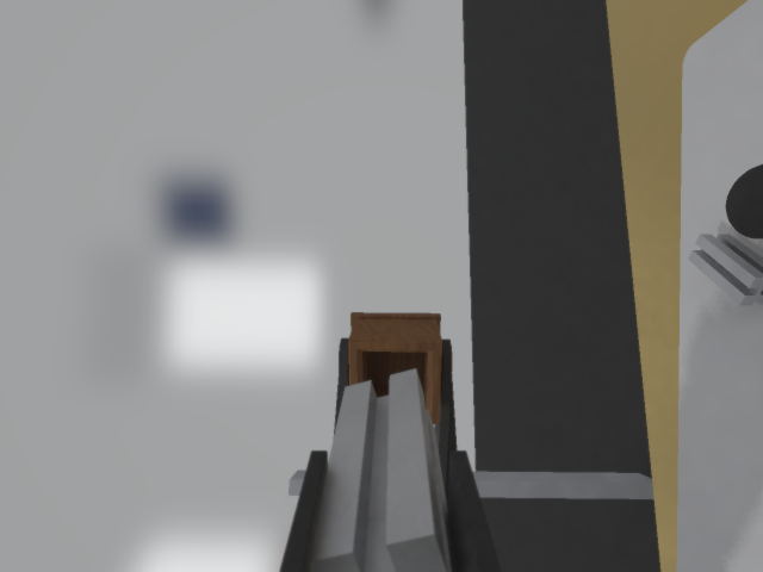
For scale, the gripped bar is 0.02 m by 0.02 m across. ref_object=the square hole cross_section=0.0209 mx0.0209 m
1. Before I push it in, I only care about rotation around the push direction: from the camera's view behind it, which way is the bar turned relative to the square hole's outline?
Counterclockwise

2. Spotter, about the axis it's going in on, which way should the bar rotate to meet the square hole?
Clockwise

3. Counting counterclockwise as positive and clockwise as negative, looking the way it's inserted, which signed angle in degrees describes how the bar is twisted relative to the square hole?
17°

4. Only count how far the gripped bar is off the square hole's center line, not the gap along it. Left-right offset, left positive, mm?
1.1 mm

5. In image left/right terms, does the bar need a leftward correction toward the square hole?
No

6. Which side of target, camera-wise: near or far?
Near.

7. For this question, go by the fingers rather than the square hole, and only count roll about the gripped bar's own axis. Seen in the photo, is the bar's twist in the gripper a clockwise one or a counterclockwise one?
It's a counterclockwise twist.
